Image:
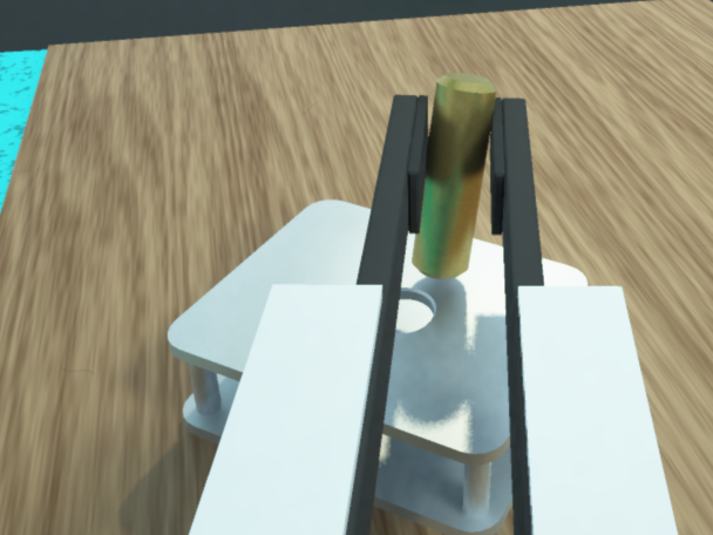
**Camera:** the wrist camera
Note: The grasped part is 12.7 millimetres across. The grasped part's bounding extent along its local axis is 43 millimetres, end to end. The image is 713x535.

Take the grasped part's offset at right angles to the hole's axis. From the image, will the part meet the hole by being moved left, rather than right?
Yes
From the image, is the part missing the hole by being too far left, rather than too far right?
No
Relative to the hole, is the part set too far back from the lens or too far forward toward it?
Too far back from the lens, 8 mm.
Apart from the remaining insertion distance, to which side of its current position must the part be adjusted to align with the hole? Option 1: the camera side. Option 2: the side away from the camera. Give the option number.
1
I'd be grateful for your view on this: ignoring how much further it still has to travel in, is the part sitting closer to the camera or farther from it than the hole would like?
farther
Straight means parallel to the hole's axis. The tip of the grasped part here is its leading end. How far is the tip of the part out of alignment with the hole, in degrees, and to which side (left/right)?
8 degrees, left
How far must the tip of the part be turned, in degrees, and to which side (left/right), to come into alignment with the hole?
8 degrees, right
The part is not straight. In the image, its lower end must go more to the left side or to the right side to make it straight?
right
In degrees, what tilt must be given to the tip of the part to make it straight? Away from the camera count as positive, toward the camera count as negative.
+14°
